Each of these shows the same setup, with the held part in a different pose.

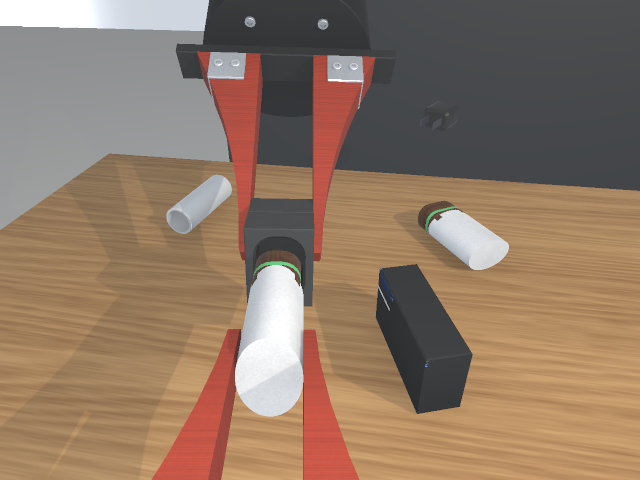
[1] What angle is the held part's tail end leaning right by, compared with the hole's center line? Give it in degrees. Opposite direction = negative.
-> 0
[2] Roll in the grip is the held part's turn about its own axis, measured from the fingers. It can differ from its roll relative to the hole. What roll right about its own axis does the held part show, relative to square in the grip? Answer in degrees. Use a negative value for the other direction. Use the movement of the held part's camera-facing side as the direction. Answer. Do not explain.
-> 0
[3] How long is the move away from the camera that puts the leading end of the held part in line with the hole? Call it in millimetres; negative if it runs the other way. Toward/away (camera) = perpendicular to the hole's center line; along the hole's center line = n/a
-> 0.0
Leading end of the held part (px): [278, 278]
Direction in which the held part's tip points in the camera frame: [-0.03, -0.45, 0.89]

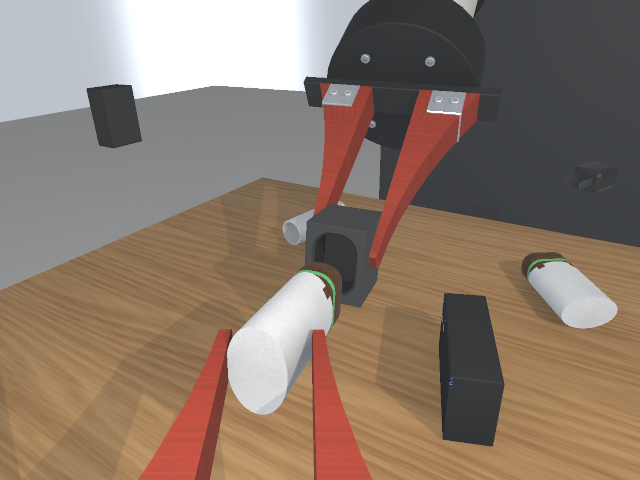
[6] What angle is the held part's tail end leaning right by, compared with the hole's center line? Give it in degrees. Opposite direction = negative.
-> 1
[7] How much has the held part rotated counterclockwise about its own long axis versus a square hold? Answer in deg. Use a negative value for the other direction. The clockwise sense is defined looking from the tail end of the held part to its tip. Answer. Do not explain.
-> -1
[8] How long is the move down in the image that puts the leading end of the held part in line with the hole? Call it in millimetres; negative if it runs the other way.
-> -0.8
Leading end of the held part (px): [320, 292]
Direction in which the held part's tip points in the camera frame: [0.34, -0.32, 0.88]

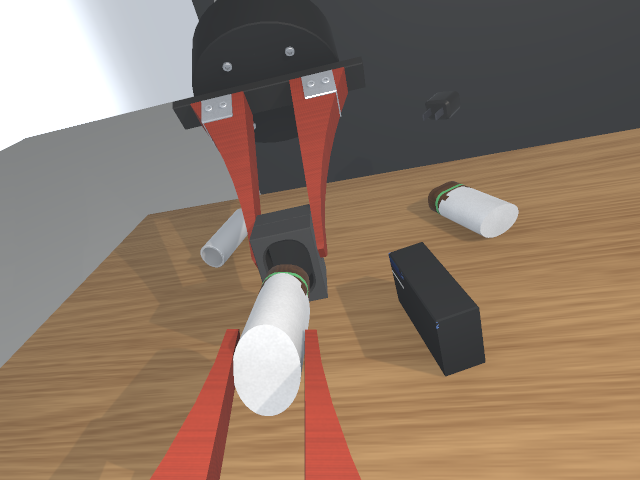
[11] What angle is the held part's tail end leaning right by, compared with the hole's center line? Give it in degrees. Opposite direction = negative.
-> -4
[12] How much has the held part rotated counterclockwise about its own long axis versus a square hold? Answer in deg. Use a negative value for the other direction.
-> 0
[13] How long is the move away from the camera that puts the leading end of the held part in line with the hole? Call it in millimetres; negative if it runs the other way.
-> 2.6
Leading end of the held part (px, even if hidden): [287, 294]
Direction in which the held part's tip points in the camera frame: [0.04, -0.29, 0.96]

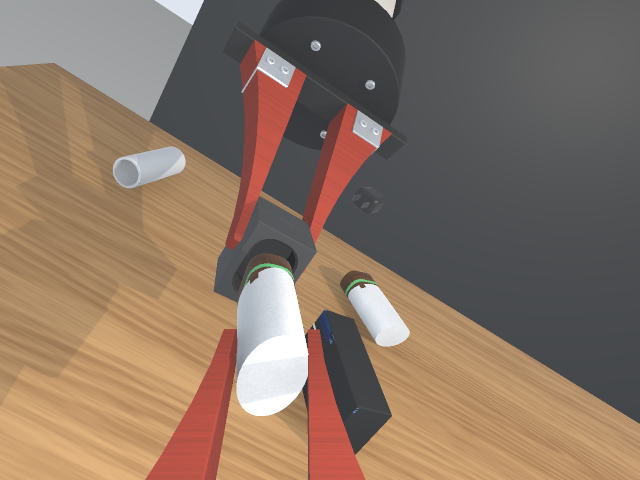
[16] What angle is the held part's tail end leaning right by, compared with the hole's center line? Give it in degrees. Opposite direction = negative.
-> 1
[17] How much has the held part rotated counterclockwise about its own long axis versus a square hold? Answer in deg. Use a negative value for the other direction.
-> -20
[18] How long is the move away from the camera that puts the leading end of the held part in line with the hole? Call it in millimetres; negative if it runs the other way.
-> 0.2
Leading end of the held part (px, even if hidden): [264, 282]
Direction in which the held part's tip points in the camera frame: [-0.15, -0.42, 0.90]

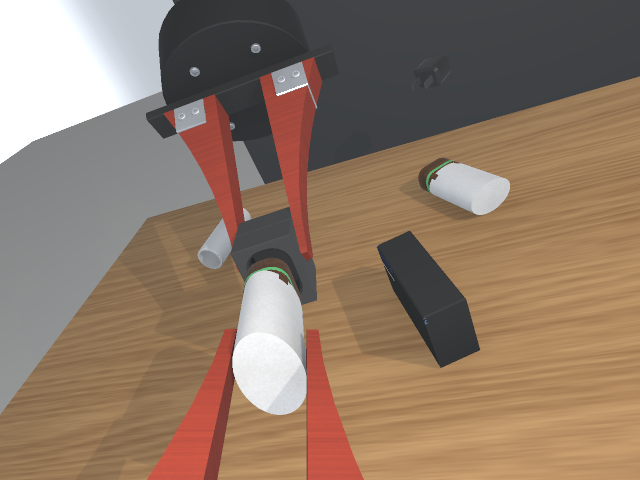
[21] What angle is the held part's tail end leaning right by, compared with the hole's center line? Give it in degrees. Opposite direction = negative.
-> 2
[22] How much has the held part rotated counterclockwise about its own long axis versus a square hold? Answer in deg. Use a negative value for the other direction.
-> 21
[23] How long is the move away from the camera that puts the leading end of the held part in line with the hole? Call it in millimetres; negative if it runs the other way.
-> 9.8
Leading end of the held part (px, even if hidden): [274, 287]
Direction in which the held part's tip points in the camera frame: [-0.07, -0.36, 0.93]

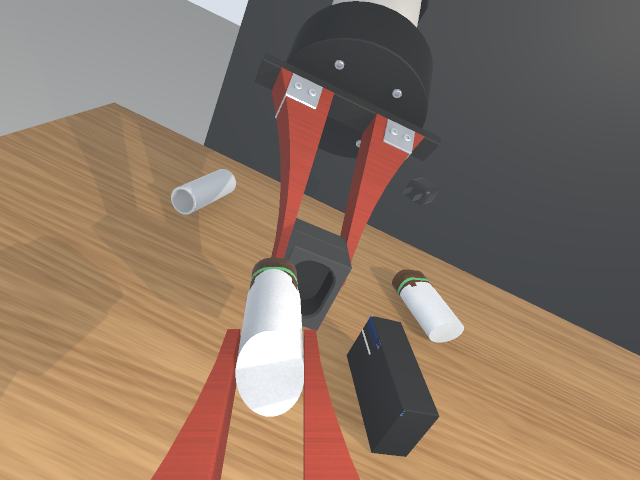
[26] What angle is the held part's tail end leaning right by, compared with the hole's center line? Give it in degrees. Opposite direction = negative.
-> 1
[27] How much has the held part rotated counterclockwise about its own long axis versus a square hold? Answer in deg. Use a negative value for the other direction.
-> 0
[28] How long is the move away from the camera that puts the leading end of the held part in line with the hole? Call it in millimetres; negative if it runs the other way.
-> 12.1
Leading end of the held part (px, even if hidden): [274, 286]
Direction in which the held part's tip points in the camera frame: [-0.07, -0.37, 0.93]

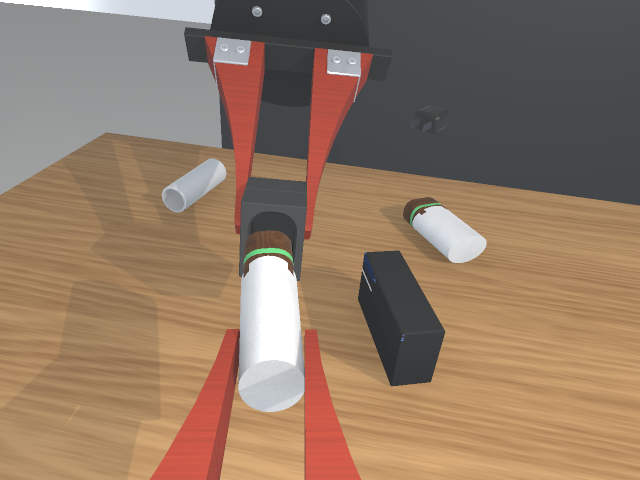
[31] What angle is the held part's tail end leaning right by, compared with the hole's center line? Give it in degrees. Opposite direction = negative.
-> 7
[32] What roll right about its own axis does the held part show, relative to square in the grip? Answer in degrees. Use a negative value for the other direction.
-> 1
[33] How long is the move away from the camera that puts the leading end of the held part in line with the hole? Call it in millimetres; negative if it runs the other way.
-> 7.4
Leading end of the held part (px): [268, 255]
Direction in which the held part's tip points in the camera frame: [-0.10, -0.69, 0.72]

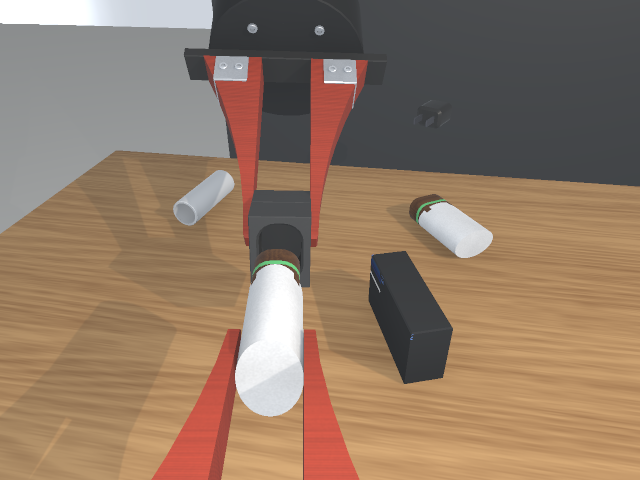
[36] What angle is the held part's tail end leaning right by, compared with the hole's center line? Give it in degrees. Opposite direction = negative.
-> 0
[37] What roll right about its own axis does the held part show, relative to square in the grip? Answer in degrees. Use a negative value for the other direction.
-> 0
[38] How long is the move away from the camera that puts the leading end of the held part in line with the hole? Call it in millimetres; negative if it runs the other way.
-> 5.0
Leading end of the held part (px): [277, 277]
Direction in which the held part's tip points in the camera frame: [-0.04, -0.47, 0.88]
